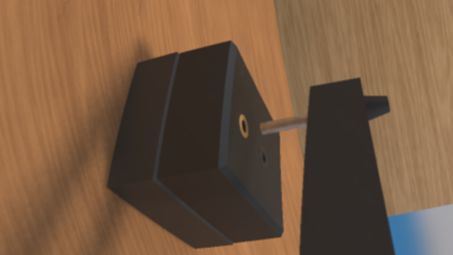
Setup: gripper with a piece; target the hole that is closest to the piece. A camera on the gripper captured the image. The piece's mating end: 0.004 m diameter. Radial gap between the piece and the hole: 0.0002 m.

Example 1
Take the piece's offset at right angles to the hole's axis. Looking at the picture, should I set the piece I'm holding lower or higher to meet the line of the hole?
higher
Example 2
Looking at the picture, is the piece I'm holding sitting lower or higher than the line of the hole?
lower
